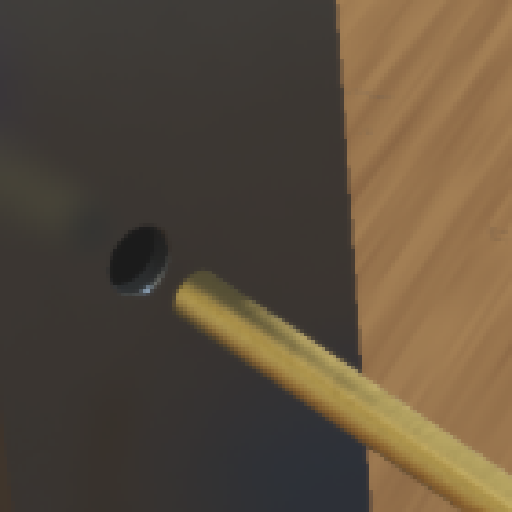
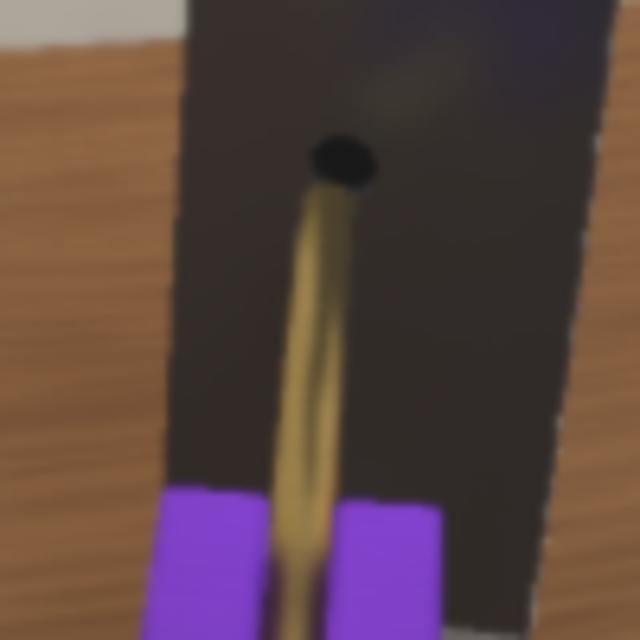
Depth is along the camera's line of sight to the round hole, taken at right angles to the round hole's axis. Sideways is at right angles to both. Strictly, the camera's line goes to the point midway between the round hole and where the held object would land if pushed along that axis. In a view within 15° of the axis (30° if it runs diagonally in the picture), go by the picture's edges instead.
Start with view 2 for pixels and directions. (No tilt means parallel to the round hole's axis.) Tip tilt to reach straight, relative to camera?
9° away from the camera.

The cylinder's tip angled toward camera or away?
toward

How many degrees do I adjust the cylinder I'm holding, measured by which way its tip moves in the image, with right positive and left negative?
11°

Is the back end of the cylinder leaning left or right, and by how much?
Right, 11°

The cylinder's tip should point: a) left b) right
b
